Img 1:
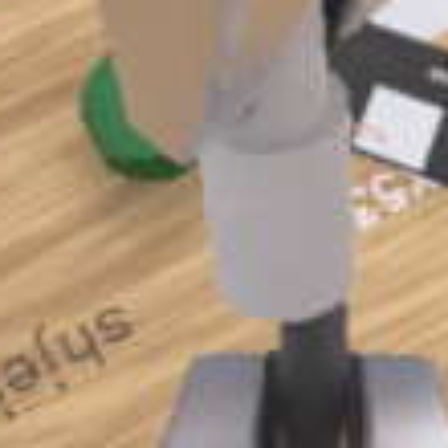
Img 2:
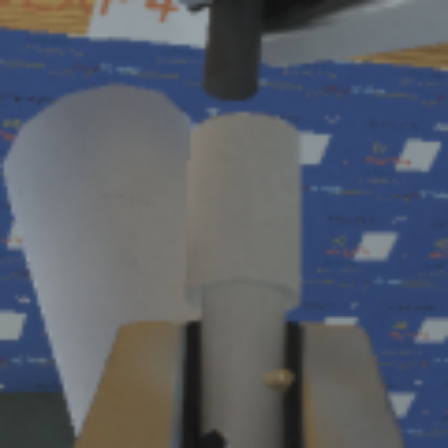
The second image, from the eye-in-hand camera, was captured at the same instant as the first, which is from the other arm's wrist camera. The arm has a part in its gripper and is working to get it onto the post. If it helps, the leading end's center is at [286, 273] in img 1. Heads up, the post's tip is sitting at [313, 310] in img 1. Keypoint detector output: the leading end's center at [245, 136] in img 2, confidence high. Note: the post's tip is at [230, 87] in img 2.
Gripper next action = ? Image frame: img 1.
Swing the part's rear end 3° right, pivoting on its leading end. Shift the part 2.2 mm right and 0.6 mm farther from the camera. Then slide it straight on.
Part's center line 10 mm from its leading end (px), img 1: [277, 179]
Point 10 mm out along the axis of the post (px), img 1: [314, 218]
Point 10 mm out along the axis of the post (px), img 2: [223, 175]
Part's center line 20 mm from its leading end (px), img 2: [243, 325]
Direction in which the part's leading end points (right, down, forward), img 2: [0.01, -0.89, 0.45]
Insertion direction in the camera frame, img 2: [0.07, -0.88, 0.47]
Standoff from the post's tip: 4.8 mm
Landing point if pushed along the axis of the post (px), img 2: [248, 95]
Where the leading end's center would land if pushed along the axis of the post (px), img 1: [286, 315]
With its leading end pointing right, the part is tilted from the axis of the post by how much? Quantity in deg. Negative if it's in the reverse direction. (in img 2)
-3
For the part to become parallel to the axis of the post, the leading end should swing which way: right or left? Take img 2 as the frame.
Right
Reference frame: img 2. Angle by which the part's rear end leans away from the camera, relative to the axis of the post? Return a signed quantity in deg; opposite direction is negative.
1
